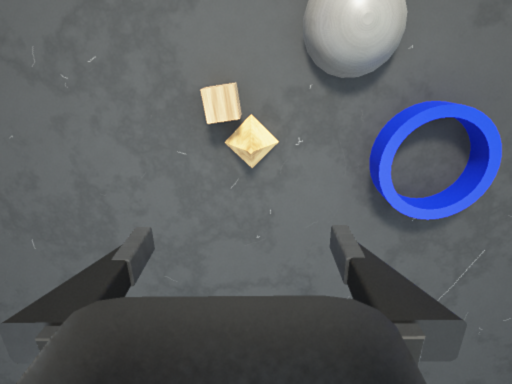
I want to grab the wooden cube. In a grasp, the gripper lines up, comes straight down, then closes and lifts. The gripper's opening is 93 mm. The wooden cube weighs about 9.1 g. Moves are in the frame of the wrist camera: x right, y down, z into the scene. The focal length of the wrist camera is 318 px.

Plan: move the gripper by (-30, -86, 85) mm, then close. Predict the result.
It's held firmly, and lifts cleanly.

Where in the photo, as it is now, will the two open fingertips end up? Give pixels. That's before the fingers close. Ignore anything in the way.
(150, 114) and (267, 112)
